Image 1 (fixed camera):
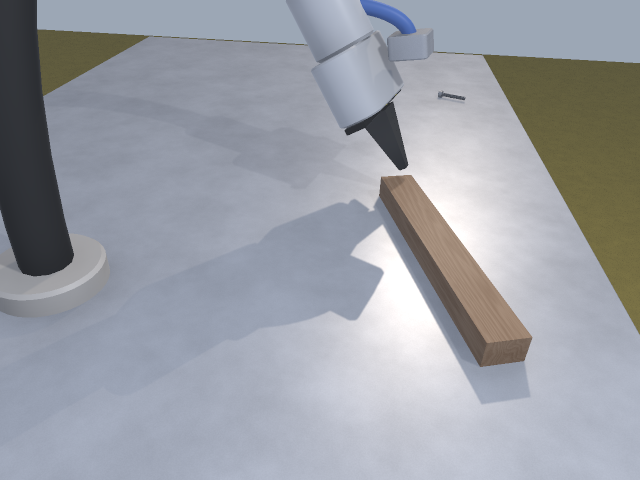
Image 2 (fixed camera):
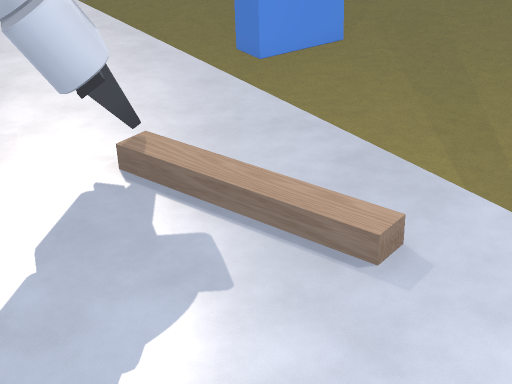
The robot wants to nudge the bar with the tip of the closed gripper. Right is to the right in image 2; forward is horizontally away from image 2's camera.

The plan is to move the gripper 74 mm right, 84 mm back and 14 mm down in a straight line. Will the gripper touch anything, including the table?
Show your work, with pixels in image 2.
Path of the gripper's tip: (136, 124) to (220, 182)
Height above the table: 32 mm to 18 mm
After 52 mm, a finger hits the bar at (169, 152).
Answer: Yes
